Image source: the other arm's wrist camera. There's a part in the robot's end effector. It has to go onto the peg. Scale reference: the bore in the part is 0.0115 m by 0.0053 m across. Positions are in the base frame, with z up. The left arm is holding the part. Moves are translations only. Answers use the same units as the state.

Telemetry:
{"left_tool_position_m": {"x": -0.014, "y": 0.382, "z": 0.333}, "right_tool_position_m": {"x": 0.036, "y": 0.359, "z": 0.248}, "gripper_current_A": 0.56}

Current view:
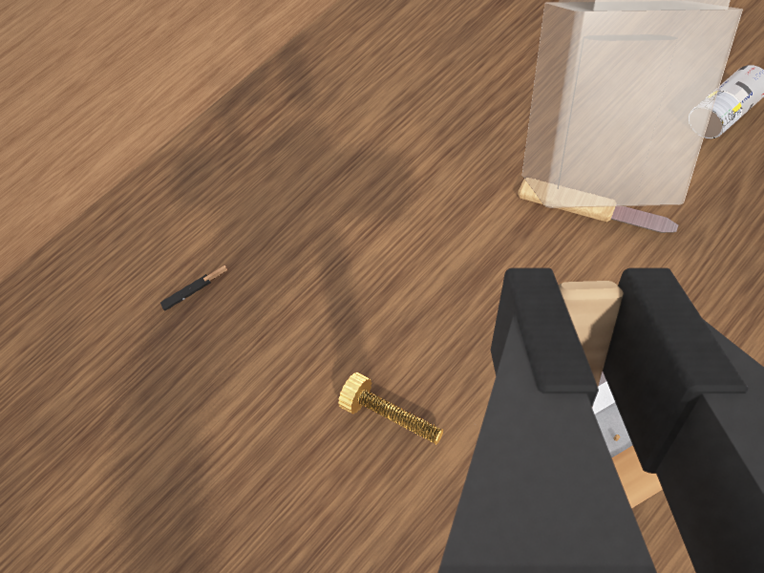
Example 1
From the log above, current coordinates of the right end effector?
{"x": 0.036, "y": 0.359, "z": 0.248}

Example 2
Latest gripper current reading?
0.56 A

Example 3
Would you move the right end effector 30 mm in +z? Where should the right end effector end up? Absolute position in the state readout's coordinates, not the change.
{"x": 0.036, "y": 0.359, "z": 0.278}
